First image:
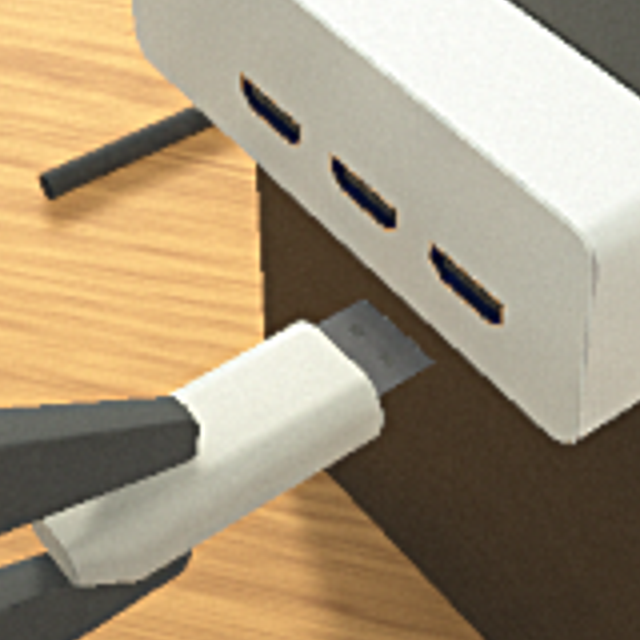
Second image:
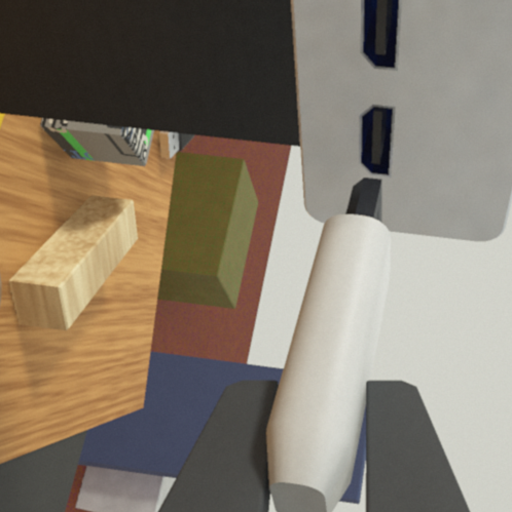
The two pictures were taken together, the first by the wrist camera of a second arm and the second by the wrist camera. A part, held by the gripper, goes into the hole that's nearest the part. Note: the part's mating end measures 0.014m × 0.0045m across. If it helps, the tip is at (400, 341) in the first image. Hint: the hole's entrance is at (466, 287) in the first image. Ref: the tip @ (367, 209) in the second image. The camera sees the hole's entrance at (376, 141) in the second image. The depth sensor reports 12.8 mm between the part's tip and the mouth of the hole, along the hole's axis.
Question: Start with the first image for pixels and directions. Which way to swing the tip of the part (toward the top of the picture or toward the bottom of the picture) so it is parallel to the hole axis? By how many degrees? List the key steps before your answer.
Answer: Tip at (400, 341)
30 mm back along its center line: (194, 462)
If it were straight, that would be at (193, 457)
The difference has a component of 4.2 px toward the bottom of the picture
At about 8.71 px/mm, that's 4.2 / 8.71 = 0.5 mm
Its back end leans asin(0.5 / 30) = 1° that way, so its tip points toward the top of the picture
So: Down, 1°

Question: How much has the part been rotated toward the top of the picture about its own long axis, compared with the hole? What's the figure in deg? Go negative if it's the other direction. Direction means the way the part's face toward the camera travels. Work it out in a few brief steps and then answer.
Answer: Across its tip, its midline runs from (366, 310) to (435, 374)
Matched to the hole, that would run from (366, 309) to (435, 375)
So it's rolled about 2° toward the top of the picture
So: 2

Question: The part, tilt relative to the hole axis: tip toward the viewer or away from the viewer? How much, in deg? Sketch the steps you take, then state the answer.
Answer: If it were straight, the part would be seen about 65° from end-on
It's seen about 66° from end-on
Its back end leans 66 - 65 = 1° away from the viewer, so its tip points toward the viewer
So: Toward, 1°

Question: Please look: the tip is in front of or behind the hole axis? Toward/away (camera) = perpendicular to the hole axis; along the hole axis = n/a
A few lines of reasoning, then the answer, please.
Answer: The first image: tip at (400, 341), hole at (466, 287)
The second image: tip at (367, 209), hole at (376, 141)
Let g be the gap along the axis, d the offset away from the first image's camera, and s the offset downward in the first image
s ≈ 1.9 mm
In the first image it looks 10.3 mm out along the axis: 0.88 g + 0.47 d = 10.3
In the second image it looks 0.8 mm across the axis (right is positive): -0.87 d - 0.49 s = 0.8
Solving: g = 12.8 mm, d = -2.0 mm
So: In front
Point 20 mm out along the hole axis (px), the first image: (339, 357)
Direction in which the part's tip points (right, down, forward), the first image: [0.78, -0.41, 0.48]
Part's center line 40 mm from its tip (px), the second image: (314, 438)
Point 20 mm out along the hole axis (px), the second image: (358, 230)
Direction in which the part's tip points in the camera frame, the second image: [0.16, -0.77, 0.62]
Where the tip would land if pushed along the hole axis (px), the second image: (378, 154)
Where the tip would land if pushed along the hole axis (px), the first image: (480, 297)
